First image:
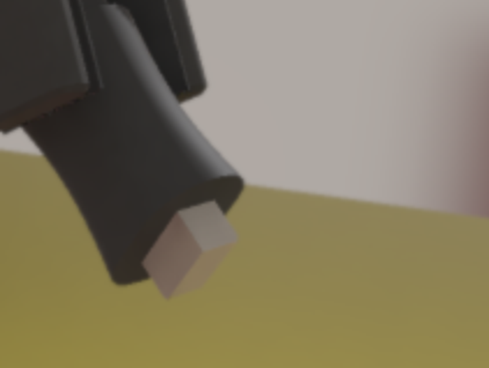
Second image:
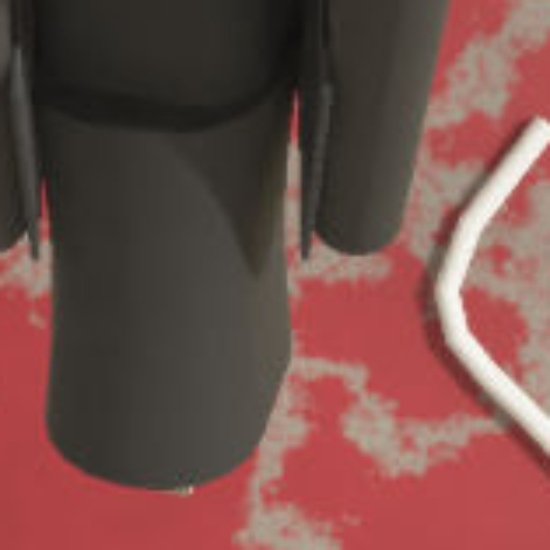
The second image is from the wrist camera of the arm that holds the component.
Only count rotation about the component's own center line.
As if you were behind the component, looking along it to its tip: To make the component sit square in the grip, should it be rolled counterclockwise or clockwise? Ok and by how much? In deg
15 degrees counterclockwise

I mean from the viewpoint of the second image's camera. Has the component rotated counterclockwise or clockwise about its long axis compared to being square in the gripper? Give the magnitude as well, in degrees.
15 degrees clockwise

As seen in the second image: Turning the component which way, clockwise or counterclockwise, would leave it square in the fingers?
counterclockwise
